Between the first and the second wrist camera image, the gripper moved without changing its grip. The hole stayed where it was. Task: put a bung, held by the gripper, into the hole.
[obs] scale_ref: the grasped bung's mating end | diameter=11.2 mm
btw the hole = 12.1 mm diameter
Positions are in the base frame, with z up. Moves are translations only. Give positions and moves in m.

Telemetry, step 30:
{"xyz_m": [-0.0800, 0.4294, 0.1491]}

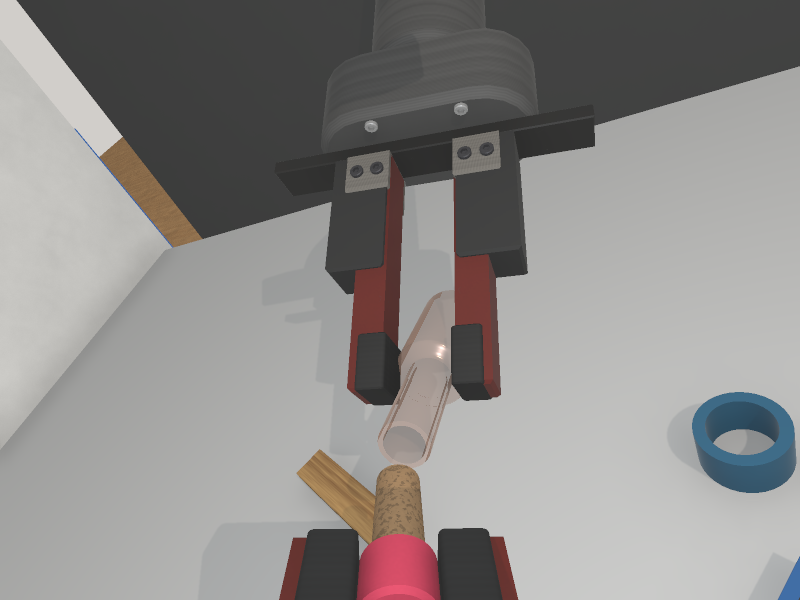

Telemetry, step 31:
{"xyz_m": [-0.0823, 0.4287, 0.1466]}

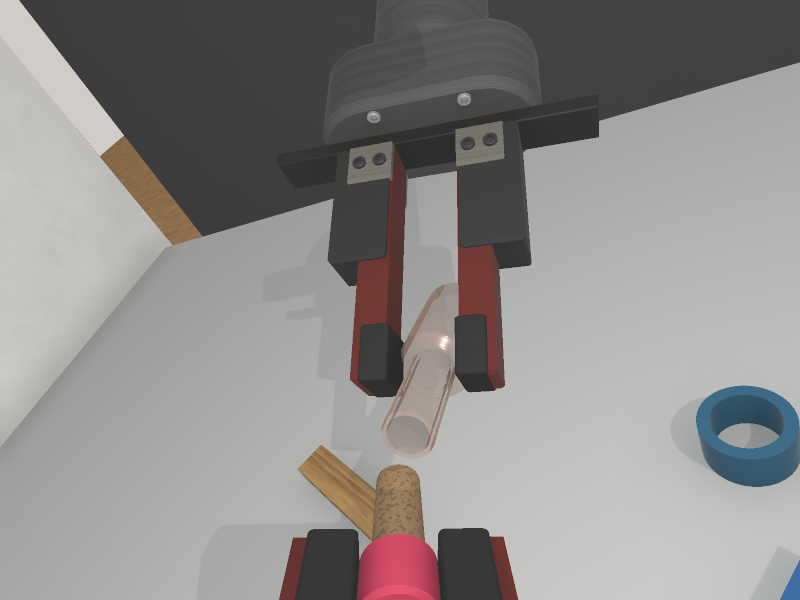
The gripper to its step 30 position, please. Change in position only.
[0.0023, 0.0007, 0.0025]
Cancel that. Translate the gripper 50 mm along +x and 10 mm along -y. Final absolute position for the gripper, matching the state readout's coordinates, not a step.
[-0.0323, 0.4187, 0.1466]
